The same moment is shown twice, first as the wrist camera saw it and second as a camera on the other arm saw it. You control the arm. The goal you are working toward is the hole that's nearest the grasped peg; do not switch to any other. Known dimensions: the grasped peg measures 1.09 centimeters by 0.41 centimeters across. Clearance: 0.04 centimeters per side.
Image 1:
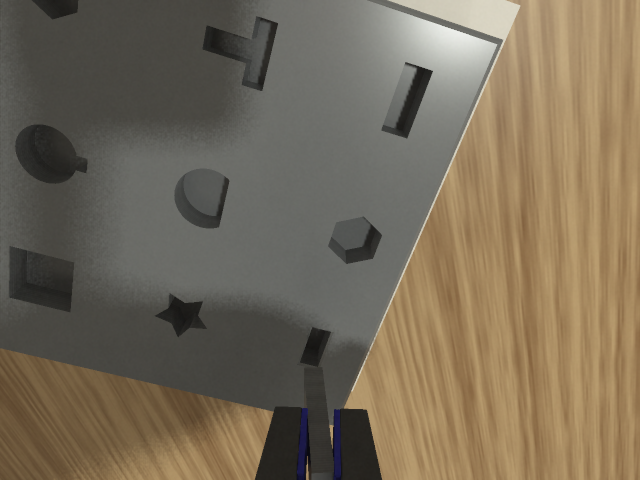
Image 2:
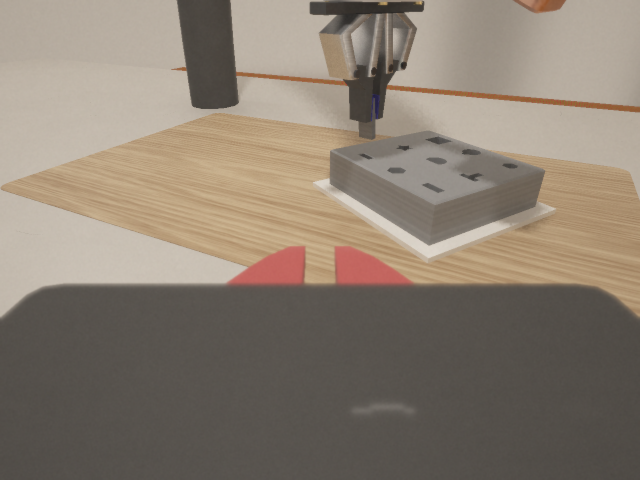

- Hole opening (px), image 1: (315, 348)
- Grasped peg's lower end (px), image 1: (312, 385)
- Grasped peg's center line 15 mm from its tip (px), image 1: (317, 440)
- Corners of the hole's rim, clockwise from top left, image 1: (312, 328), (331, 333), (317, 368), (299, 363)
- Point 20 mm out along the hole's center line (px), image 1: (312, 408)
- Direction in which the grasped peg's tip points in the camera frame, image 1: [-0.08, -0.46, 0.88]
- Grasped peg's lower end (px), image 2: (367, 137)
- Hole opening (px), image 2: (366, 156)
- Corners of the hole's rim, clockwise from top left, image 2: (358, 154), (364, 153), (374, 157), (368, 159)
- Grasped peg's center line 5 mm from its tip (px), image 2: (367, 130)
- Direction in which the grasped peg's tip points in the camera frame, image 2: [0.09, 0.84, 0.54]
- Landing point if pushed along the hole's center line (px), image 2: (366, 155)
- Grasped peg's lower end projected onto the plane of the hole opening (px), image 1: (314, 349)
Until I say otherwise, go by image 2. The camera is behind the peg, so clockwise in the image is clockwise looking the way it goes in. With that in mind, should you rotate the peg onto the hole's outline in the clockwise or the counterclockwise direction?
Rotate it in the clockwise direction.
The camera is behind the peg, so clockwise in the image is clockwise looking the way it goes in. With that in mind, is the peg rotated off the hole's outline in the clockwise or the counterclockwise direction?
It's rotated off in the counterclockwise direction.
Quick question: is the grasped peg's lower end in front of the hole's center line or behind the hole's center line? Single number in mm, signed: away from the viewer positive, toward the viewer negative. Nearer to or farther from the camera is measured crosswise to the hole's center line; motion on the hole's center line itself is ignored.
0.2
